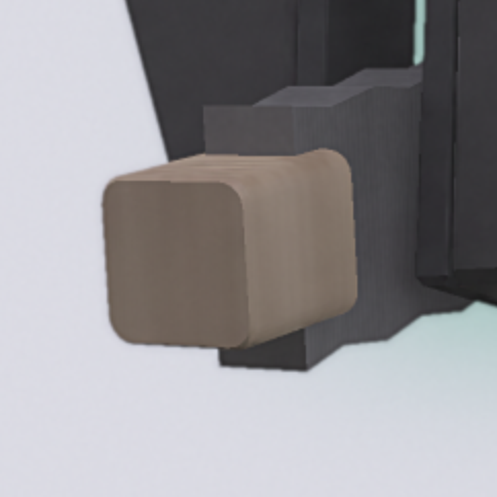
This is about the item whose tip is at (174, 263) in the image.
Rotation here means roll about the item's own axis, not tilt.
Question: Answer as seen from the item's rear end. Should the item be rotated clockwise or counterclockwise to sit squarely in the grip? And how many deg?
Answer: Clockwise, 5 degrees

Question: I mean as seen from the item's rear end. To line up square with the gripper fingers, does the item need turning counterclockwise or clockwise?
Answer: Clockwise

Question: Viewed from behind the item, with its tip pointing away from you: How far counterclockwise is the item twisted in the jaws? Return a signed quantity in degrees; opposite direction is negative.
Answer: 5

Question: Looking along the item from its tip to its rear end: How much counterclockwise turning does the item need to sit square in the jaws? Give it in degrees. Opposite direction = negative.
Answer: 5
